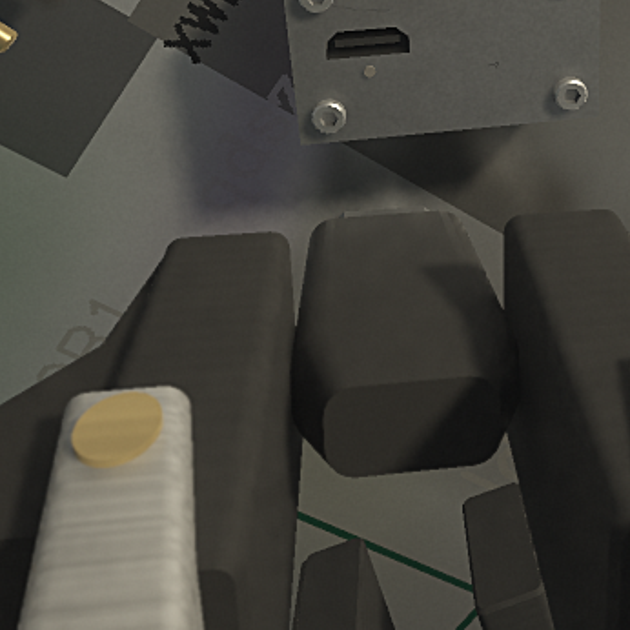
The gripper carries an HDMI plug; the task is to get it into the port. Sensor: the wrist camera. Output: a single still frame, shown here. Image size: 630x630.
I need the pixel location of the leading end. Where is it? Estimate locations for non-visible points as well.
(384, 226)
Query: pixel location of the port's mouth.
(367, 42)
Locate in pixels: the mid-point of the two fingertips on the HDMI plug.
(400, 332)
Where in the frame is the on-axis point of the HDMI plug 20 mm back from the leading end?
(394, 292)
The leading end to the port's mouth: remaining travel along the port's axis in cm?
4.18 cm
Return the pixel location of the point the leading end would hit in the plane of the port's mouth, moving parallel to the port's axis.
(373, 83)
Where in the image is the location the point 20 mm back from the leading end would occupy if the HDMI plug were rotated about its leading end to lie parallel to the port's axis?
(394, 348)
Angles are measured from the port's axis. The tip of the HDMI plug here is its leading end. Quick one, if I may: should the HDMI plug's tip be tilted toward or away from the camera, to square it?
Toward
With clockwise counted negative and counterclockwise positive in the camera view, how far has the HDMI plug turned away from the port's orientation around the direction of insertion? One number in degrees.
-2°
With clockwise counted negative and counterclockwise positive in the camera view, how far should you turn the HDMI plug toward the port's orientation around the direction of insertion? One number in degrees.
+2°
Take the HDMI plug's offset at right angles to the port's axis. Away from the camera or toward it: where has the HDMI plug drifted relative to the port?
Away from it
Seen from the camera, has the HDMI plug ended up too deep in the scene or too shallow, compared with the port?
Too deep
